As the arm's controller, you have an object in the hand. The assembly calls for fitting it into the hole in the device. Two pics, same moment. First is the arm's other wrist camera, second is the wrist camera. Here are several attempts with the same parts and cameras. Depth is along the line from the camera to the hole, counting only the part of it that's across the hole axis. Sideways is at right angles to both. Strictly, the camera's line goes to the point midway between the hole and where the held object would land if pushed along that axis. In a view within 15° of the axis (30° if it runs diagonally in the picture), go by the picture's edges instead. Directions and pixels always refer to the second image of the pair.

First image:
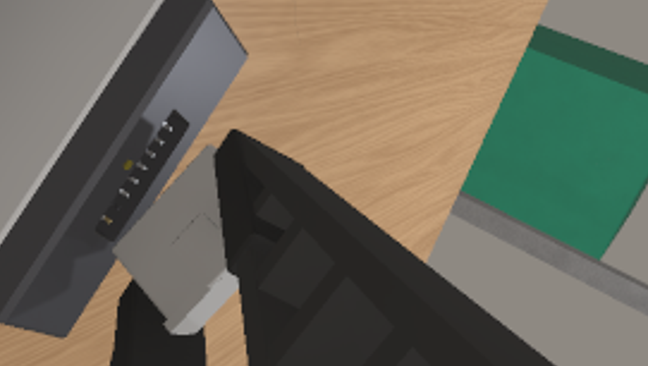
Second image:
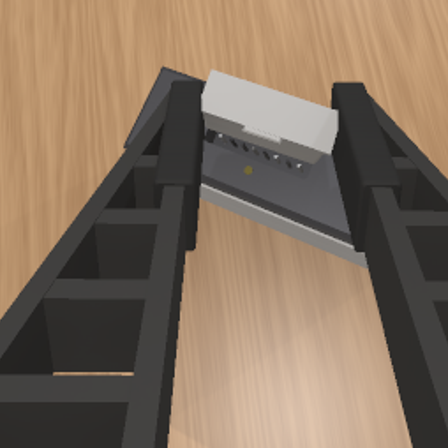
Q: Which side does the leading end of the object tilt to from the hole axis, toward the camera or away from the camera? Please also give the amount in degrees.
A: Away, 11°
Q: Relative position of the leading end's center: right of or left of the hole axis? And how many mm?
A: Right, 2.6 mm
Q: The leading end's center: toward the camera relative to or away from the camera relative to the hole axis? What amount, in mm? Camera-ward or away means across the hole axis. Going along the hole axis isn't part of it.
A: Away, 0.3 mm
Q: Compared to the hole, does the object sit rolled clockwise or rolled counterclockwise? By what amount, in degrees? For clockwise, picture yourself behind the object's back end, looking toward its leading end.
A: Counterclockwise, 4°
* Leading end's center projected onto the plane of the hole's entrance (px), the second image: (268, 136)

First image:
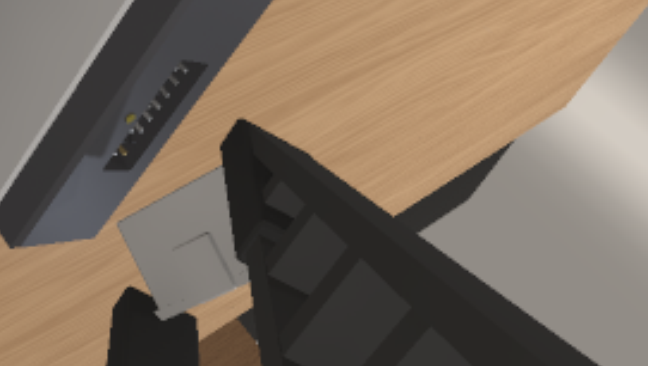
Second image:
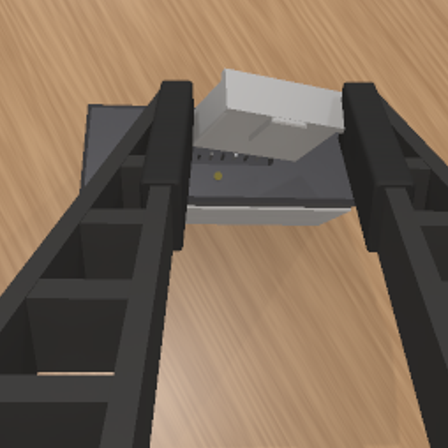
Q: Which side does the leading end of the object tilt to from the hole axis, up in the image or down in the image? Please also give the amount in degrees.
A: Down, 12°
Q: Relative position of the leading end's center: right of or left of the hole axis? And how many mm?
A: Right, 5.1 mm
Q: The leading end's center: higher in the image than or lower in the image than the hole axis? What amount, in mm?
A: Lower, 0.5 mm
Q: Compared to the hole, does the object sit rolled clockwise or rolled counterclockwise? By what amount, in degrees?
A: 0°
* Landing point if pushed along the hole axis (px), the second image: (238, 149)

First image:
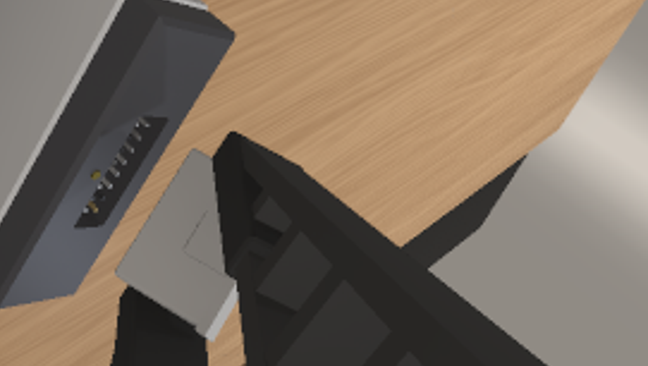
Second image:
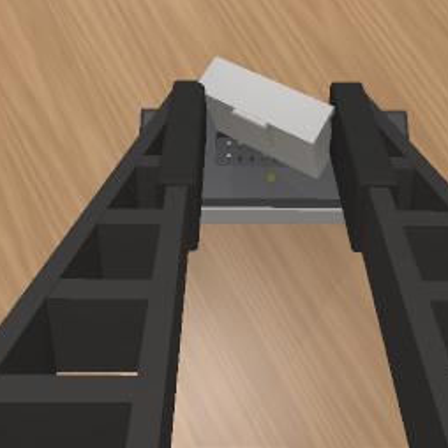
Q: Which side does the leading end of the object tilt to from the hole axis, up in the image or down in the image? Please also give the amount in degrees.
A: Down, 13°
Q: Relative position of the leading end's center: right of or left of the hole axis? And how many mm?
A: 0.0 mm
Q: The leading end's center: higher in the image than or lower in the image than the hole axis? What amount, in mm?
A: Lower, 0.1 mm
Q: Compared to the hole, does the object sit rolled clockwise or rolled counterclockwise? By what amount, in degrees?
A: Clockwise, 30°
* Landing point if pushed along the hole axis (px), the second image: (271, 148)

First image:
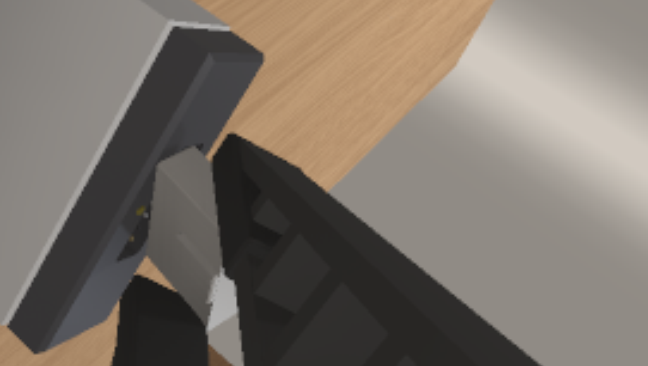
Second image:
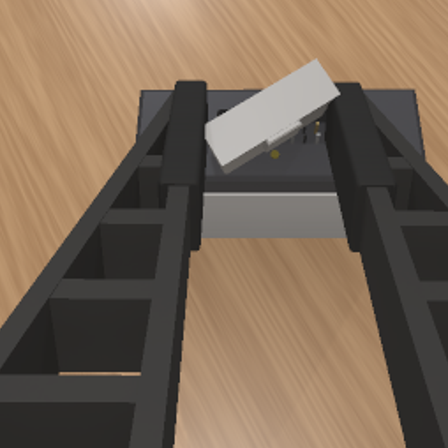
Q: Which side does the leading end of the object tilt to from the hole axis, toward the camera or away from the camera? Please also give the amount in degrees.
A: Away, 12°
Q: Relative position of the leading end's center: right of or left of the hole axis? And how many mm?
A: Left, 2.0 mm
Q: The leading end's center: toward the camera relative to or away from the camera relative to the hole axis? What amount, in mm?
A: Toward, 1.7 mm
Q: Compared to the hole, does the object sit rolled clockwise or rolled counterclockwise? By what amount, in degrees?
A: Counterclockwise, 32°
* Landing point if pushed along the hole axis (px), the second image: (265, 132)
